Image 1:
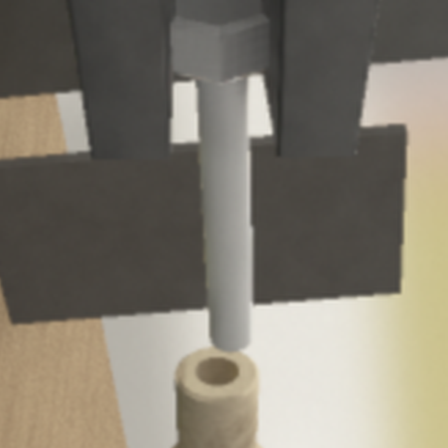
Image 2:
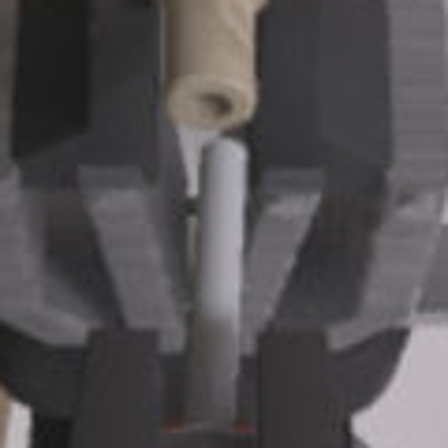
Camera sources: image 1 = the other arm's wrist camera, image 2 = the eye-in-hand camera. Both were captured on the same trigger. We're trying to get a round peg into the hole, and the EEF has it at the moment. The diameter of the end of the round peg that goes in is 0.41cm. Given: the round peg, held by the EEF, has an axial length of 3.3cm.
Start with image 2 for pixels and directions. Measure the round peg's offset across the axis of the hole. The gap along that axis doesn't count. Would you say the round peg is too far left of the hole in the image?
No
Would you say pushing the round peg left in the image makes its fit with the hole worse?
No
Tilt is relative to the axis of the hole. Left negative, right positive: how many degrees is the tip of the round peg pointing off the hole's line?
2°
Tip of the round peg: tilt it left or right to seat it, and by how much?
Left by 2°
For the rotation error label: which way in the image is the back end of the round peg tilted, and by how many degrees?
Left, 2°
